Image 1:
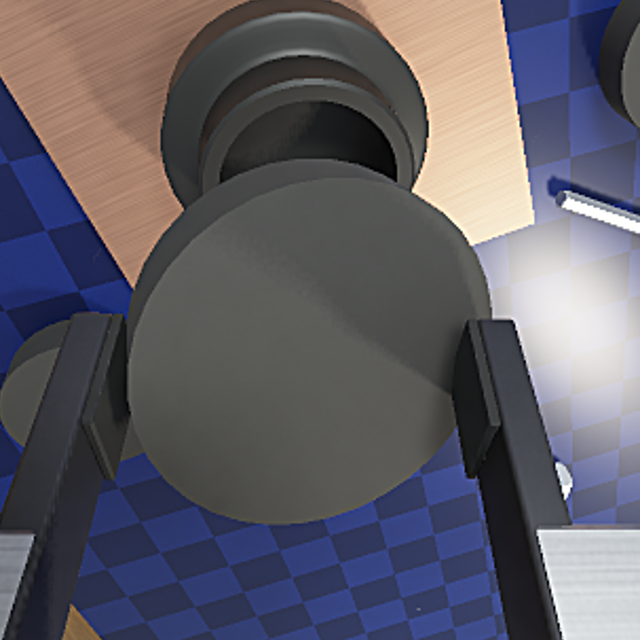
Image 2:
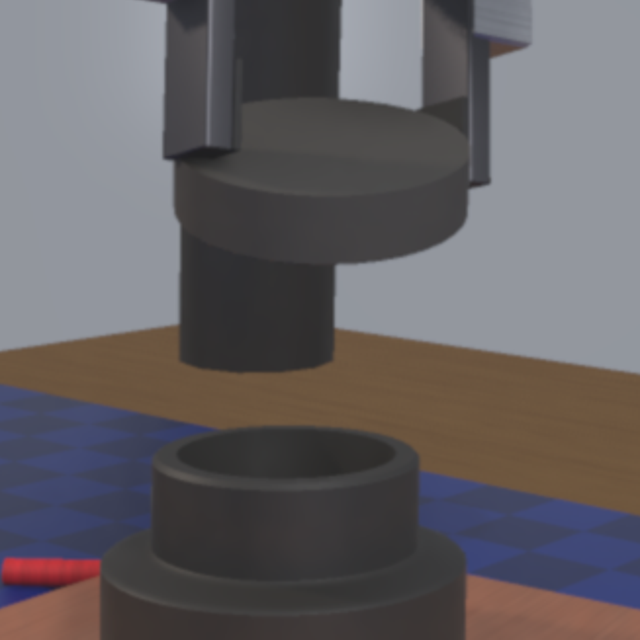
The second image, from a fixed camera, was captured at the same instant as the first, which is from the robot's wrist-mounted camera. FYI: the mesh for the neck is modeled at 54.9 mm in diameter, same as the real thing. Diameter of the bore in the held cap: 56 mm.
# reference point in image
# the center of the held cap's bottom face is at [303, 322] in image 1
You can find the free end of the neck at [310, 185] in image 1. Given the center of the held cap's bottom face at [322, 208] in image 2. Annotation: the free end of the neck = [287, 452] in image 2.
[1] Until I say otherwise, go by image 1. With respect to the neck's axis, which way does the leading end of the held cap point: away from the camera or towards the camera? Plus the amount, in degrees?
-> 12° away
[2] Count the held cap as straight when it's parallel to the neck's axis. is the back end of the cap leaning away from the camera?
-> no
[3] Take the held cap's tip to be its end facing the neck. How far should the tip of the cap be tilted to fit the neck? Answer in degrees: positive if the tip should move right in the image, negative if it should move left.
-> +11°
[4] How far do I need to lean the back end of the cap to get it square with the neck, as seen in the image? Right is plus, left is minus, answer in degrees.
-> -11°
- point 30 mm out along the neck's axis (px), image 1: [329, 253]
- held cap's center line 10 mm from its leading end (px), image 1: [319, 349]
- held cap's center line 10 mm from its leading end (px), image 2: [322, 163]
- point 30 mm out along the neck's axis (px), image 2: [289, 308]
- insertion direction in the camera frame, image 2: [-0.02, 1.00, 0.07]
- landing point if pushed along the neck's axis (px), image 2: [318, 446]
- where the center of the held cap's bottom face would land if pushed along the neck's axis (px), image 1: [278, 188]
